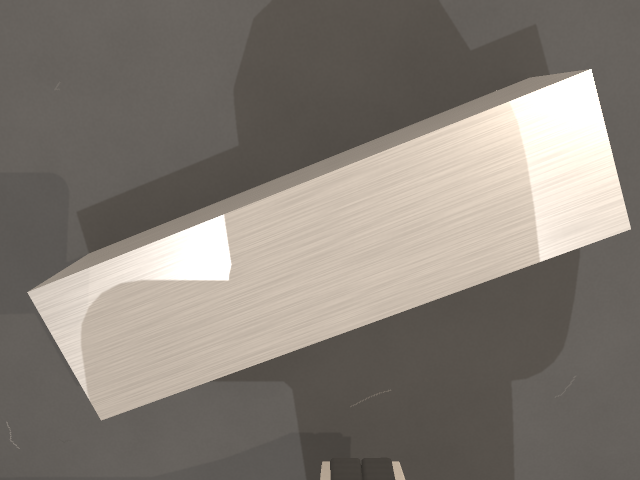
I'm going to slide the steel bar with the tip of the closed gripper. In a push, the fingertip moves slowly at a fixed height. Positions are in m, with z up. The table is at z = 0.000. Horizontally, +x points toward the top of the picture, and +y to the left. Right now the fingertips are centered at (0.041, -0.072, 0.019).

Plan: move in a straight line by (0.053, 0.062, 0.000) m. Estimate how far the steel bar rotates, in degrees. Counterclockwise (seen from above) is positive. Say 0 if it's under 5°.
-22

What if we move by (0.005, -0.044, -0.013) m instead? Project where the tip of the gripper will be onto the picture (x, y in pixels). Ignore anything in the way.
(506, 433)

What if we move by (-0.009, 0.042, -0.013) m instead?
(219, 471)
